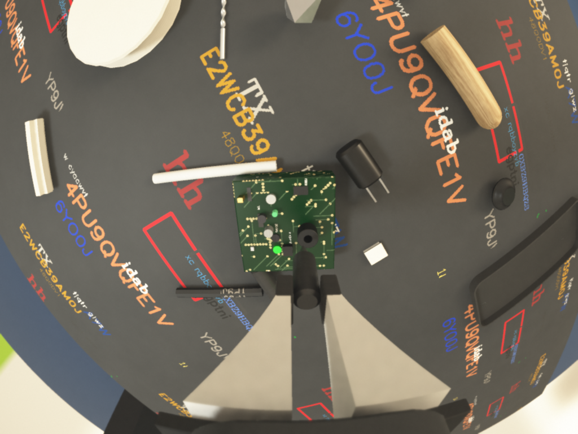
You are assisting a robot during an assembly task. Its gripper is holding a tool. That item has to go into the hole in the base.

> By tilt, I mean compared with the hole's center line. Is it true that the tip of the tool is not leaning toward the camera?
No
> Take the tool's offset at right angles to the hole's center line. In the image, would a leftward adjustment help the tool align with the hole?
No
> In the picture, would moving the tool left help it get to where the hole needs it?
No
